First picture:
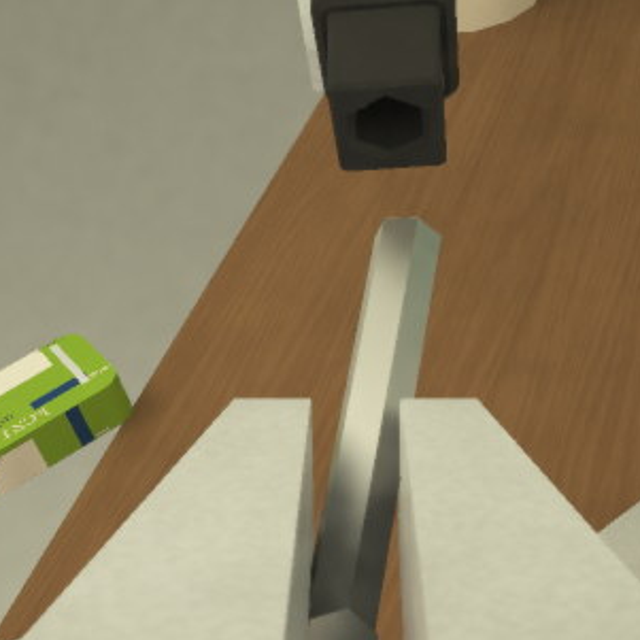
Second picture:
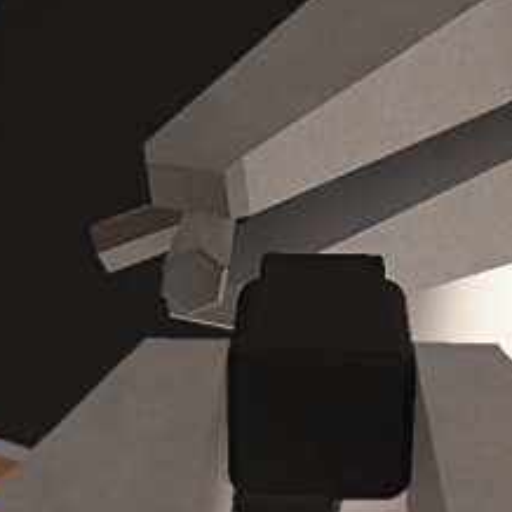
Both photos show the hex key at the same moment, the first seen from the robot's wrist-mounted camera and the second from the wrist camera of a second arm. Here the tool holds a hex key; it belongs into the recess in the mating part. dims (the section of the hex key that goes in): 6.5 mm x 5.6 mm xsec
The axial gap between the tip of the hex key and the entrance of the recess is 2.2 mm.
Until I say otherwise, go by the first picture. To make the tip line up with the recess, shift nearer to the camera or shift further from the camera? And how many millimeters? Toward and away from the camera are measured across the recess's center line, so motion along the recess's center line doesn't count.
nearer, 11.5 mm
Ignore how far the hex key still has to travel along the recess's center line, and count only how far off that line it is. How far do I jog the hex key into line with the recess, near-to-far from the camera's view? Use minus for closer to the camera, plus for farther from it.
-11.5 mm
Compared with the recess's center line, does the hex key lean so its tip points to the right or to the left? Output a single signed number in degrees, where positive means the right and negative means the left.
9.8
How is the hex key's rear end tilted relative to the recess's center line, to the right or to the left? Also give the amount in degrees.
left, 9.8°
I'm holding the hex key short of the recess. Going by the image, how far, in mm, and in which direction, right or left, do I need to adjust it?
1.6 mm, left
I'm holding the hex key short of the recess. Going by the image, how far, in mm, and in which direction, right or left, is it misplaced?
1.6 mm, right
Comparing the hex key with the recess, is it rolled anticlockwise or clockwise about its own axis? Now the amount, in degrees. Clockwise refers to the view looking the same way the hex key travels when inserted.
clockwise, 20.5°
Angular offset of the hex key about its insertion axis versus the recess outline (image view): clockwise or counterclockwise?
clockwise
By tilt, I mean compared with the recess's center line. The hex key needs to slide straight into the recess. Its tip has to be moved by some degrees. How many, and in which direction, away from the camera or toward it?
2.5 degrees, away from the camera.
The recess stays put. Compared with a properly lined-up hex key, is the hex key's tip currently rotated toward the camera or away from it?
The tip is rotated 2.5° toward the camera.
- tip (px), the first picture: [408, 233]
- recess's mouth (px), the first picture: [388, 129]
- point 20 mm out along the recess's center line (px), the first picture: [392, 321]
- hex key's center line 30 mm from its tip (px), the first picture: [355, 526]
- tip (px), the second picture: [193, 282]
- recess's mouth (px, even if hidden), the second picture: [322, 302]
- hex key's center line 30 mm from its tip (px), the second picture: [209, 223]
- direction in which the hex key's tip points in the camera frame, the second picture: [0.05, 0.28, -0.96]
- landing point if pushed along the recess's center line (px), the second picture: [191, 292]
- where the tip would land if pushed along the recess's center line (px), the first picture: [408, 214]
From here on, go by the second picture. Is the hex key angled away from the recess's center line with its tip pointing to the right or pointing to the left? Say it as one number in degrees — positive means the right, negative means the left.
0.7
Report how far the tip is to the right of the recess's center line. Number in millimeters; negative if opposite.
-11.6
